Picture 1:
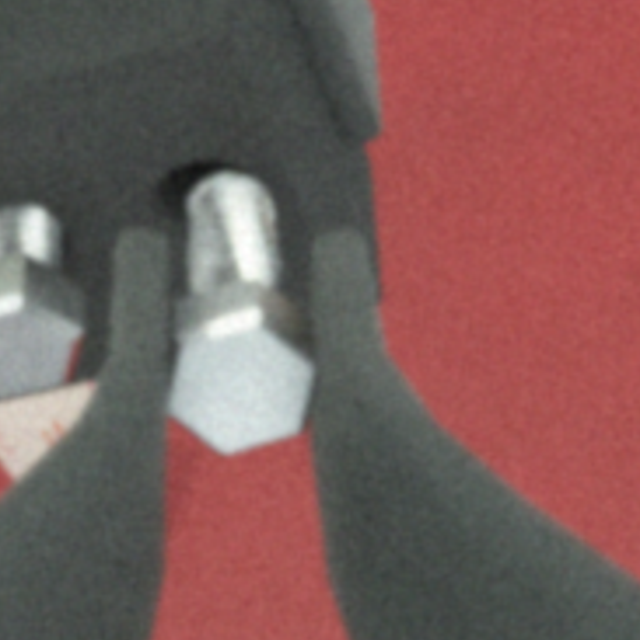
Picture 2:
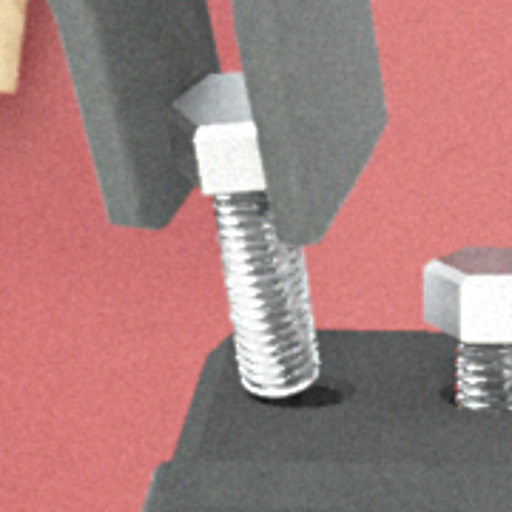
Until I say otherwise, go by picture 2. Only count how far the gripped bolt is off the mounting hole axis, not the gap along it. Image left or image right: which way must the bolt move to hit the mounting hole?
Image right
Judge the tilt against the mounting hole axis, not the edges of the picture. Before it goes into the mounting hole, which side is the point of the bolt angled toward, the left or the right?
It's angled toward the right.
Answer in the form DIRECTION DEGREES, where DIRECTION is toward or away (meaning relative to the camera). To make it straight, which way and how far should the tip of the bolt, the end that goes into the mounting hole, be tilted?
toward 16
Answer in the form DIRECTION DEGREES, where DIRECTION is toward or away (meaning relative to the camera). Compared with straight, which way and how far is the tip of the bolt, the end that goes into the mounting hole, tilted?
away 16
